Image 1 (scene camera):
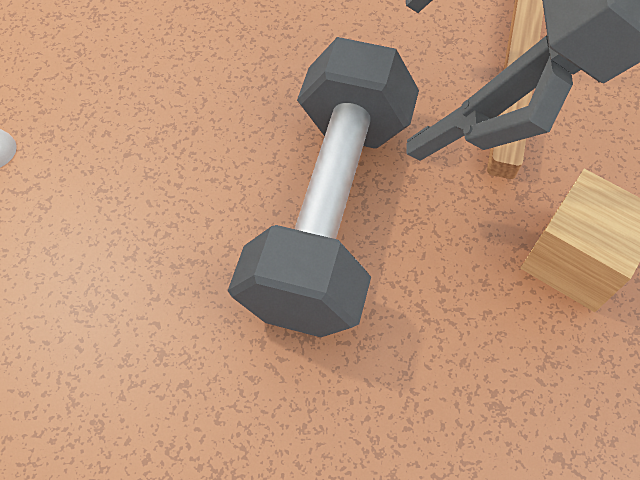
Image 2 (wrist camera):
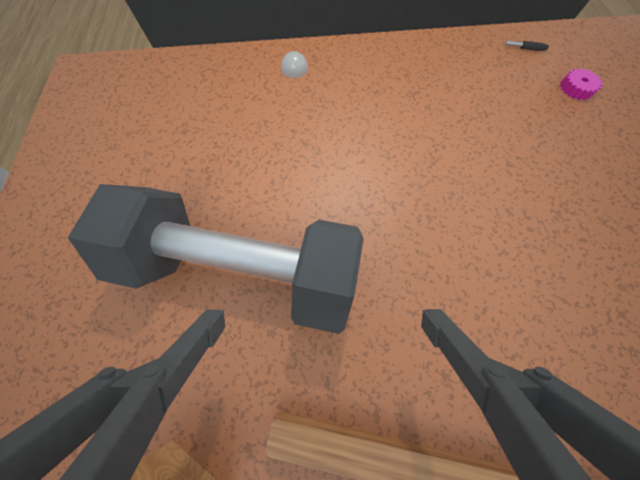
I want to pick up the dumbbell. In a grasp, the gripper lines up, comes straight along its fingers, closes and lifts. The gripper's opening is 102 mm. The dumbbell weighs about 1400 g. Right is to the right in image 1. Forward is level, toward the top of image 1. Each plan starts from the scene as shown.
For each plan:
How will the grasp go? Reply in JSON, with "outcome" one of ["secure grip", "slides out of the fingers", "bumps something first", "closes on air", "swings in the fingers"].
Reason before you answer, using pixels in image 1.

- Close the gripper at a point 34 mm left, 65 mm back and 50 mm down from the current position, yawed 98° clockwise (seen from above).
Open fingertips: [273, 196] and [437, 223]
Their height above the table: 9 mm
Way in: clear.
The fingers overlap it by 46 mm from their tips.
Width at the pads: 24 mm
Once gripped, the pads press on it head-on.
Weight: about 1400 g
Center of mass: [331, 182]
The pads can hold that.
Answer: {"outcome": "secure grip"}

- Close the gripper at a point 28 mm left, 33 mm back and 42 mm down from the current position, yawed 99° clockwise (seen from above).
Open fingertips: [283, 146] and [443, 173]
Their height above the table: 16 mm
Way in: clear.
The fingers overlap it by 36 mm from their tips.
Width at the pads: 25 mm
Once gripped, the pads press on it about 15° from head-on.
Weight: about 1400 g
Center of mass: [331, 182]
That's more twist than the pads can resist.
Answer: {"outcome": "swings in the fingers"}
